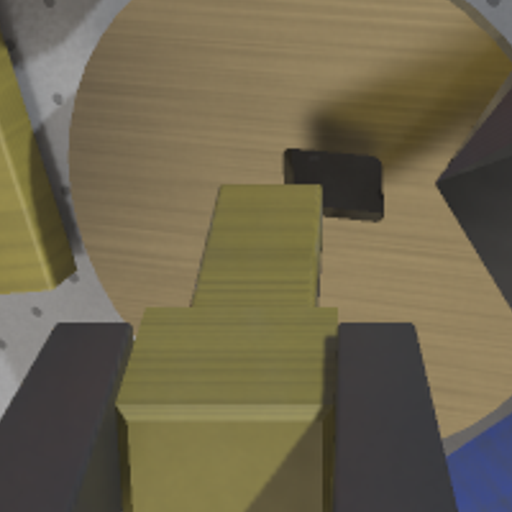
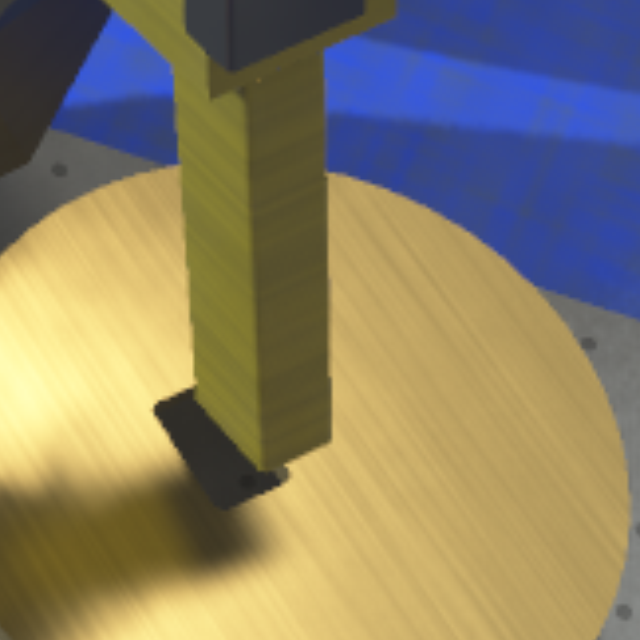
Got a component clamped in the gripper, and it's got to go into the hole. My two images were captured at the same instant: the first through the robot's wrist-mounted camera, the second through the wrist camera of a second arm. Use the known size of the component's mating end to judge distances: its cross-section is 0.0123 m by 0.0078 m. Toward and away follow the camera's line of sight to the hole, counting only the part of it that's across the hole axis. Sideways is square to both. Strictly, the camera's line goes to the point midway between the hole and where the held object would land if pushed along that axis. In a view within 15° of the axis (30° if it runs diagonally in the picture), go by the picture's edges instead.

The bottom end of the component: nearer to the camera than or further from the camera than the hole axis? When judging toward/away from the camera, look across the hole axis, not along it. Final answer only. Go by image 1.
further
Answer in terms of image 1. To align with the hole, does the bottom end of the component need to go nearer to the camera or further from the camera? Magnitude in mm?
nearer, 2.0 mm
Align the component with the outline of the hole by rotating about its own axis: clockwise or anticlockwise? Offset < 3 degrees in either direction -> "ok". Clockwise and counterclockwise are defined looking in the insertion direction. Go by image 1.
ok
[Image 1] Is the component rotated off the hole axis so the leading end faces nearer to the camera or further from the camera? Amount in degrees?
further, 18 degrees
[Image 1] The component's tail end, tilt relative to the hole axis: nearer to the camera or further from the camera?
nearer
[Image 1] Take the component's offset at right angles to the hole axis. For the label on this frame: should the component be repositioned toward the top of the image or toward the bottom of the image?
Bottom
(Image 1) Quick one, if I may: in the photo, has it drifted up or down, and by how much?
Up, 2.6 mm
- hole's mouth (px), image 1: (333, 185)
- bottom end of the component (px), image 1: (270, 214)
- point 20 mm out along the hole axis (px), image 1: (268, 248)
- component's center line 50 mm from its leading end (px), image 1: (244, 394)
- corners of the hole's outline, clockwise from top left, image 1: (281, 147), (381, 156), (384, 223), (286, 212)
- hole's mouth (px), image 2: (221, 442)
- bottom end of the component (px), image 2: (263, 418)
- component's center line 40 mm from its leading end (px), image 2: (248, 98)
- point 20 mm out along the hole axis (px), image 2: (268, 347)
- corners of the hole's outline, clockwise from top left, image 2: (148, 406), (222, 372), (295, 479), (219, 514)
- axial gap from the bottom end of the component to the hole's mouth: 11.7 mm
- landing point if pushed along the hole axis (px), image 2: (235, 470)
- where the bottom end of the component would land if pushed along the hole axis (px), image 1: (308, 179)
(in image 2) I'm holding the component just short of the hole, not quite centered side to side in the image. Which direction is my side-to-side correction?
Leftward.
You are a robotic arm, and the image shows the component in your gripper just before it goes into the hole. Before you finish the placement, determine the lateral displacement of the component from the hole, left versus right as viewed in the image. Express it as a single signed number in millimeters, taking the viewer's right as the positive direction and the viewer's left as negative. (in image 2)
+2.5 mm
